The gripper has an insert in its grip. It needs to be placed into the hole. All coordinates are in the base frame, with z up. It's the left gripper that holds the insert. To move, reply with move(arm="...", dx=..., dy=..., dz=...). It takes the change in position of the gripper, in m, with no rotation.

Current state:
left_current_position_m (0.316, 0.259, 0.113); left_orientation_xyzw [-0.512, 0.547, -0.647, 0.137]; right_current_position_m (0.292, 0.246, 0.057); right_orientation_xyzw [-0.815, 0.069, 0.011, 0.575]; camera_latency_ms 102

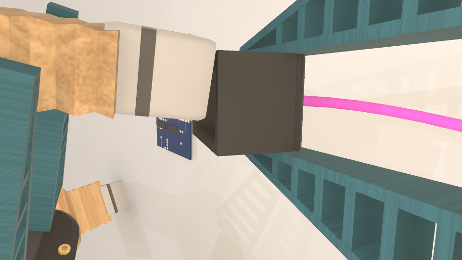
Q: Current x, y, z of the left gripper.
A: (0.316, 0.259, 0.113)

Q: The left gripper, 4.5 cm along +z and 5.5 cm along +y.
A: move(arm="left", dx=0.000, dy=0.055, dz=0.045)
